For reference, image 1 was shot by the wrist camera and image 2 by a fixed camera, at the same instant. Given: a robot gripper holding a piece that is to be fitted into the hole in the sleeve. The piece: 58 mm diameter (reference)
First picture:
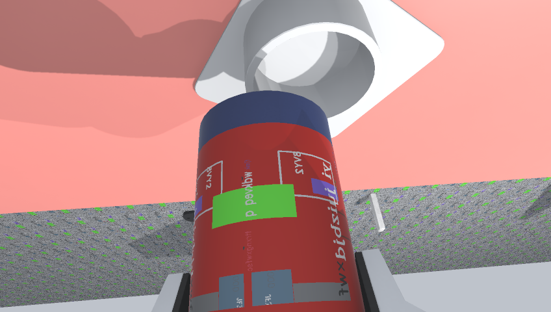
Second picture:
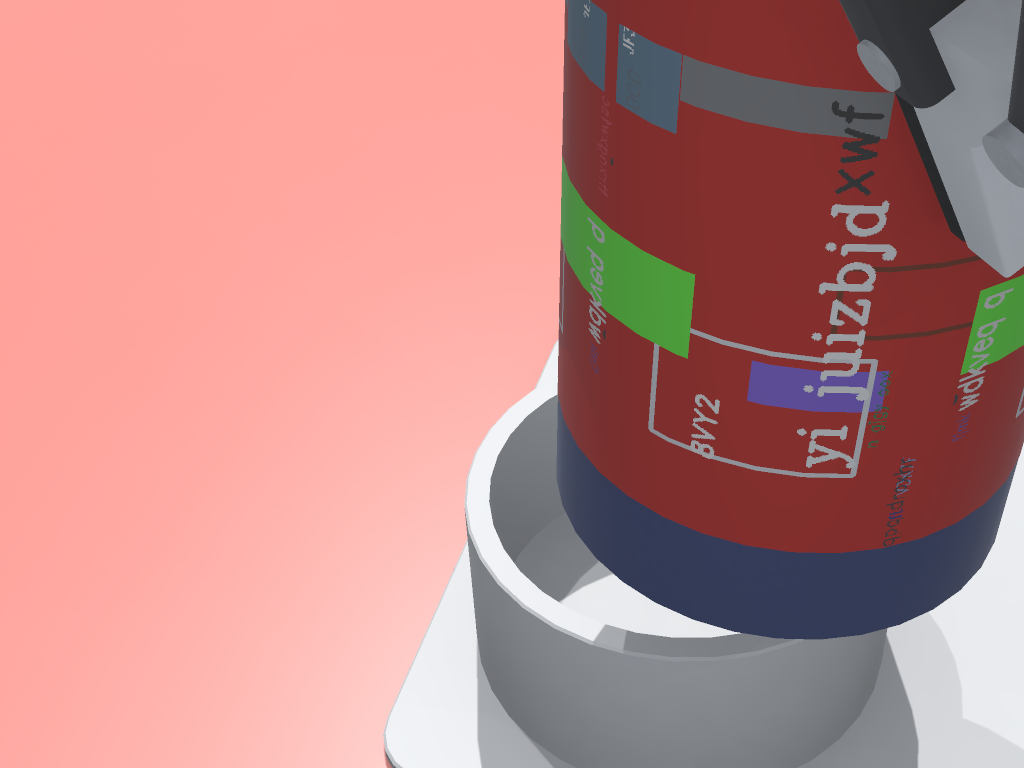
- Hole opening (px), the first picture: (313, 84)
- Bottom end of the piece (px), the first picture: (264, 130)
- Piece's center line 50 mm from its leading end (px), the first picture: (271, 238)
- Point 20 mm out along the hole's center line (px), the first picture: (319, 115)
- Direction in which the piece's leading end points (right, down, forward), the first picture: [-0.07, -0.87, 0.50]
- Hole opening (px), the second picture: (681, 488)
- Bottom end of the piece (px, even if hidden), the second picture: (773, 481)
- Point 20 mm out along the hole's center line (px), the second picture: (685, 391)
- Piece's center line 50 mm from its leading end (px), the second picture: (820, 157)
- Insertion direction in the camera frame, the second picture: [0.05, 0.76, 0.65]
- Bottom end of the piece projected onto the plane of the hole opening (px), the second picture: (762, 605)
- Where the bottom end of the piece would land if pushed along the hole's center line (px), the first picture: (261, 90)
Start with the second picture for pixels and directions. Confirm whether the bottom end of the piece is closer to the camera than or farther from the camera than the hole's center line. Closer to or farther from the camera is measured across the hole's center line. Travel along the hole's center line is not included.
Closer
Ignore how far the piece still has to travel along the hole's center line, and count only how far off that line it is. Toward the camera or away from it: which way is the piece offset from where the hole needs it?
Toward
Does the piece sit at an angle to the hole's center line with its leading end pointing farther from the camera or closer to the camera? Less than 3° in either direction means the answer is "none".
none
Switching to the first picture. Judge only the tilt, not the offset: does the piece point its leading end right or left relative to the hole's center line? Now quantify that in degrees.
Right, 1°
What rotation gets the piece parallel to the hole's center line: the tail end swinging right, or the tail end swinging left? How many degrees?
Right, 1°
